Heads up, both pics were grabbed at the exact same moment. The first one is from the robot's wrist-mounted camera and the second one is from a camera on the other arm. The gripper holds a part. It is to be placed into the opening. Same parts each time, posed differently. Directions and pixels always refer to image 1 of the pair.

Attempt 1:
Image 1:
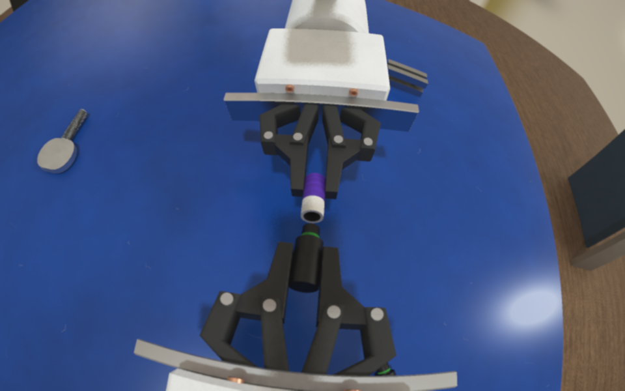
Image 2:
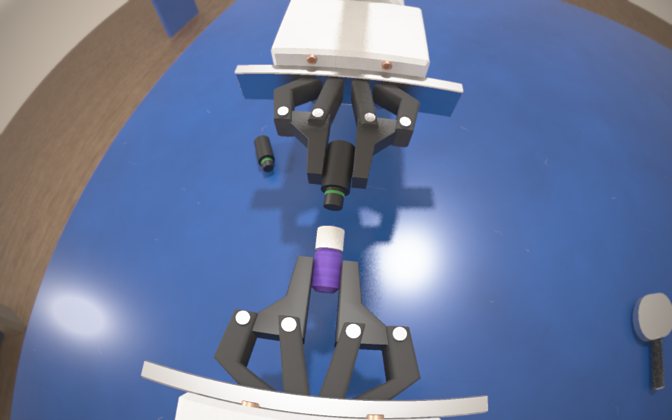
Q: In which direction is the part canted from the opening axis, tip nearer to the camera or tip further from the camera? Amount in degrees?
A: Further, 1 deg
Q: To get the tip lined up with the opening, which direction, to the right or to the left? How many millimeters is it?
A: 0 mm
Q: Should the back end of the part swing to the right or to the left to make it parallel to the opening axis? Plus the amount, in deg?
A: Right, 2 deg
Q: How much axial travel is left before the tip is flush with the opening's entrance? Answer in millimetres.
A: 8 mm

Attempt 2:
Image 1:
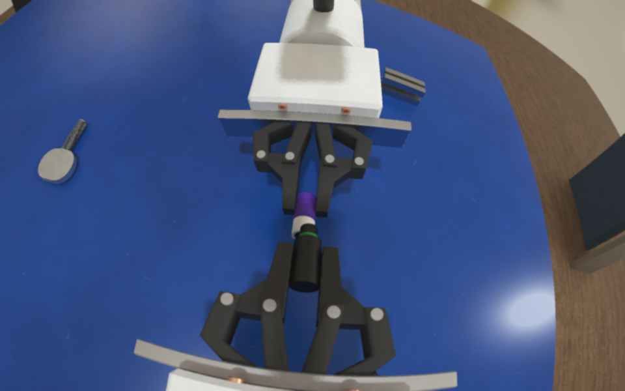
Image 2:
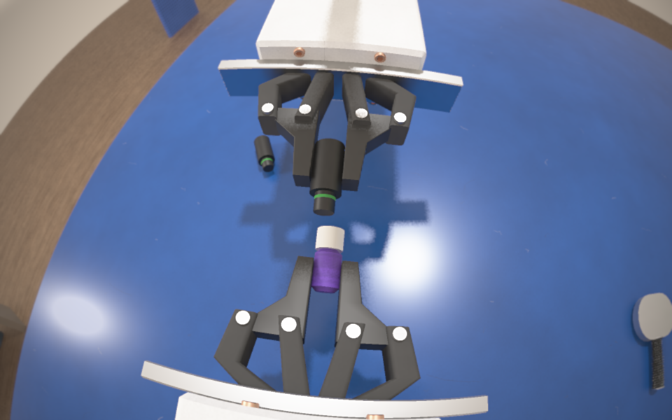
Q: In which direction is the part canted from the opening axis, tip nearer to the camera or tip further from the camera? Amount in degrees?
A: Further, 2 deg
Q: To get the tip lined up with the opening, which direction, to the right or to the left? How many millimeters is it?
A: Left, 3 mm
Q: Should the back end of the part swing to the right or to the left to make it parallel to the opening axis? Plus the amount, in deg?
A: Left, 1 deg
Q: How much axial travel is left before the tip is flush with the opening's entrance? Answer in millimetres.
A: 3 mm
